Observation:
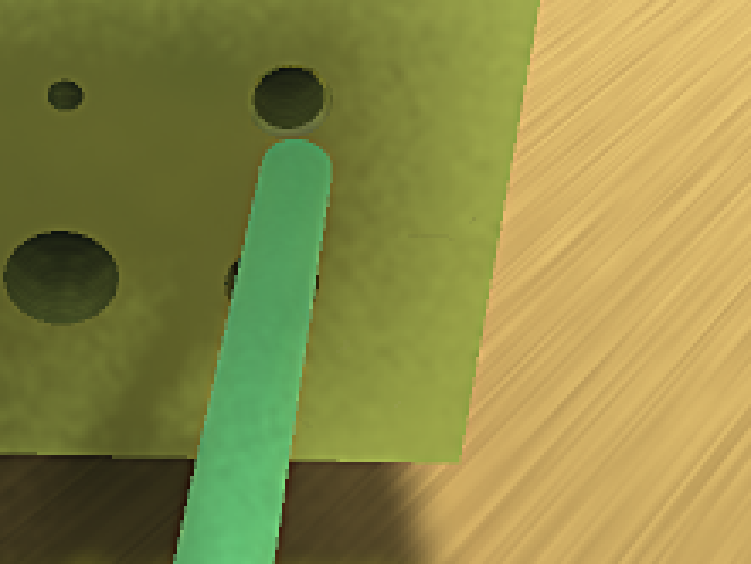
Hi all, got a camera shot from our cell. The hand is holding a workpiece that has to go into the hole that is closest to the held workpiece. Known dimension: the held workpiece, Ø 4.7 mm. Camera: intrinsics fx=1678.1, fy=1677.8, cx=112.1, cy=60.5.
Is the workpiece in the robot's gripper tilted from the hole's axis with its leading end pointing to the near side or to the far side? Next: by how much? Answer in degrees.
far side, 3 deg

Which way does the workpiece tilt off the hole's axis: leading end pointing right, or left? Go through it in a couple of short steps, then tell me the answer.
Leading end at [297, 166]
30 mm back along its center line: [241, 470]
If it were straight, that would be at [355, 481]
The difference has a component of 110.1 px left
At about 19.51 px/mm, that's 110.1 / 19.51 = 5.6 mm
Its tail end leans asin(5.6 / 30) = 11° that way, so its leading end points right
So: right

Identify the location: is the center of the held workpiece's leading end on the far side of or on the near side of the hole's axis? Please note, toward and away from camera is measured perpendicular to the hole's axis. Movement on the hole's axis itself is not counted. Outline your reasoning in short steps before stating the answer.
Leading end at [297, 166], hole at [289, 101]
Gap along the axis ≈ 6.8 mm
Pushed straight in, it lands at [287, 114]
Its miss has a component of 11.8 px to the far side
Scale that way ≈ 12.2 px/mm
Offset = 11.8 / 12.2 = 1.0 mm
So: far side
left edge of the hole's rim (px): [254, 108]
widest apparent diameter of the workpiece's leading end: 58 px
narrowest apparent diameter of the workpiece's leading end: 49 px
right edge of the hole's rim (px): [325, 95]
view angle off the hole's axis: 31 deg
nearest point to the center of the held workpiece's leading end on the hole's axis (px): [299, 153]
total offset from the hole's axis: 1.0 mm
